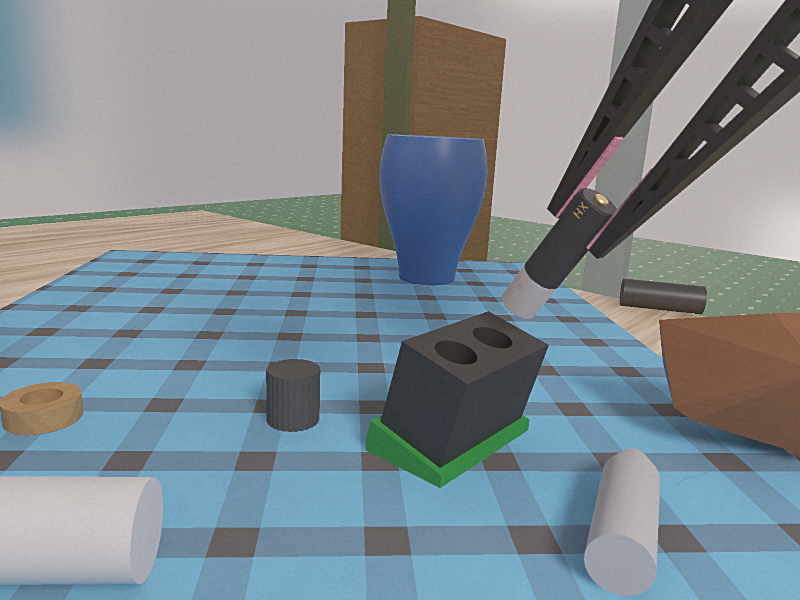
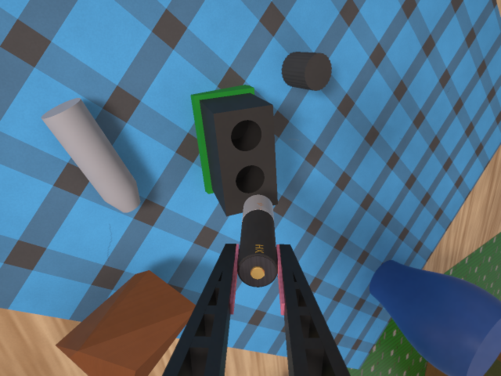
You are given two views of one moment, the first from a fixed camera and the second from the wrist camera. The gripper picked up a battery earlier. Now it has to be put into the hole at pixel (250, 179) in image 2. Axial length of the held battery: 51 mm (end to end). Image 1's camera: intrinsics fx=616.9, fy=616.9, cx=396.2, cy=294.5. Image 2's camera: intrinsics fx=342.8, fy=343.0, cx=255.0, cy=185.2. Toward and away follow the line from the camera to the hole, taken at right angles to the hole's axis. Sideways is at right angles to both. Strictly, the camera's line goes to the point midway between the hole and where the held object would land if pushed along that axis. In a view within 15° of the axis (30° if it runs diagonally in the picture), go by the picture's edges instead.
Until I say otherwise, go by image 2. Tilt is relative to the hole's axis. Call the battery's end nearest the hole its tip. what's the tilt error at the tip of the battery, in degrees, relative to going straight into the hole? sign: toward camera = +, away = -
-13°
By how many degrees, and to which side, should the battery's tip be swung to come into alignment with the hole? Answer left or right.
15 degrees, left
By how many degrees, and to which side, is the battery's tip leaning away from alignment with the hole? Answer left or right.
15 degrees, right
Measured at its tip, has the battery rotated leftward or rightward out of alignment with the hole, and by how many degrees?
Rightward, 15°
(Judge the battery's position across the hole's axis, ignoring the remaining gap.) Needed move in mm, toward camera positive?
9 mm
